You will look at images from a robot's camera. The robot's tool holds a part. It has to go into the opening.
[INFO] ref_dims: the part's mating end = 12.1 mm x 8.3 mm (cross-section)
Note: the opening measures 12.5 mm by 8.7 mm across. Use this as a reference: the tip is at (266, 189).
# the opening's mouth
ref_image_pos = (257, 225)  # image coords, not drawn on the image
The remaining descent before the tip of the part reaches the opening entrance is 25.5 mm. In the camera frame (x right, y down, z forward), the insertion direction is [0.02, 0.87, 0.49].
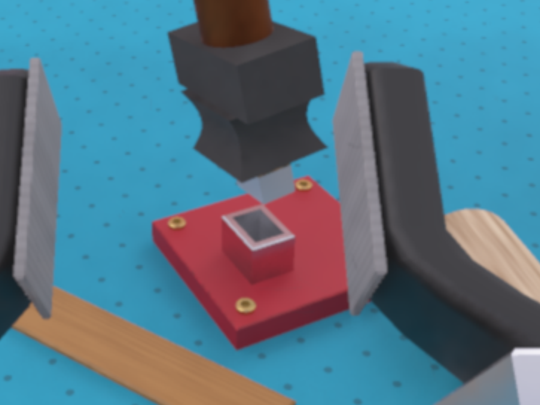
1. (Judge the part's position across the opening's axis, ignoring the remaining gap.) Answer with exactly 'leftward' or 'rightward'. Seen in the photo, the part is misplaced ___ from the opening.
rightward
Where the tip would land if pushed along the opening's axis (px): (263, 277)
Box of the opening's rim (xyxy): [231, 208, 284, 242]

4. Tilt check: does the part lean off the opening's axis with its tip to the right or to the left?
Right

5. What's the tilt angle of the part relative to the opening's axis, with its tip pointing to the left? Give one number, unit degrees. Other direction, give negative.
-11
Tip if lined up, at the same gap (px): (260, 141)
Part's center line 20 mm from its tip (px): (251, 109)
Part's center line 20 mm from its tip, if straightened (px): (268, 111)

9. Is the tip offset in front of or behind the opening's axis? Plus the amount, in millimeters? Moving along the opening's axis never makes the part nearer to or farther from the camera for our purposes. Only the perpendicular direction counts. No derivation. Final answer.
In front, 21.3 mm

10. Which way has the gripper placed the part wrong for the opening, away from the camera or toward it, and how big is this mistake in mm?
Toward the camera, 21.3 mm.

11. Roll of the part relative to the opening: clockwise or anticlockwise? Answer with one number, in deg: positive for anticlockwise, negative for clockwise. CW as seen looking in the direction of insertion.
0

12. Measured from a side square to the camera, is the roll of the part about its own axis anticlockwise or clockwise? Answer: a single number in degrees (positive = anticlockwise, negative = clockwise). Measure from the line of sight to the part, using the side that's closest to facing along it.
25
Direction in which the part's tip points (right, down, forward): [0.20, 0.90, 0.39]
